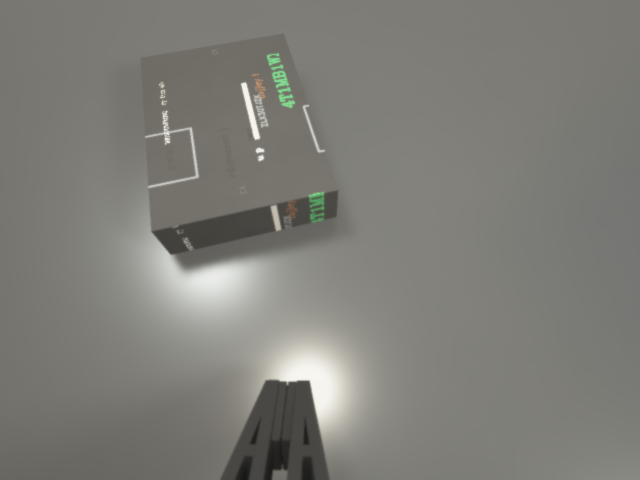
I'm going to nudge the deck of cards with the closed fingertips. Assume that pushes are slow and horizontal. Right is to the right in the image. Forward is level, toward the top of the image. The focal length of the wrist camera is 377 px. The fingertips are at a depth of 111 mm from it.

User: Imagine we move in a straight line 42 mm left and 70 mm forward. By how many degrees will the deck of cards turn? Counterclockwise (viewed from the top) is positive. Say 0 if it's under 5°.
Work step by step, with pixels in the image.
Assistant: The push goes from [288, 394] to [186, 196].
In the image, it goes mostly up.
The center of mass is at [233, 132]. Projected to the push's height, it's at [234, 136].
The push's line passes left of the center of mass.
Pushing up, left of the center of mass, turns it clockwise.
Answer: -17
